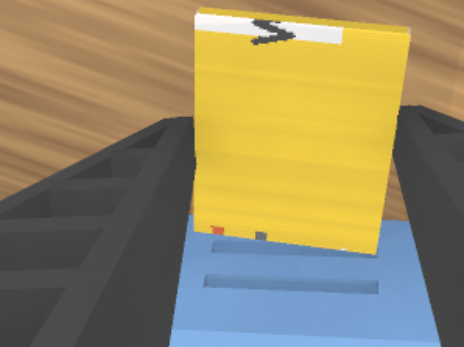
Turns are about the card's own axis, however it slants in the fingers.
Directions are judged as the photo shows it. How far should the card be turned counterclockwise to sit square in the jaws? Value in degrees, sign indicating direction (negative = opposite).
7.5
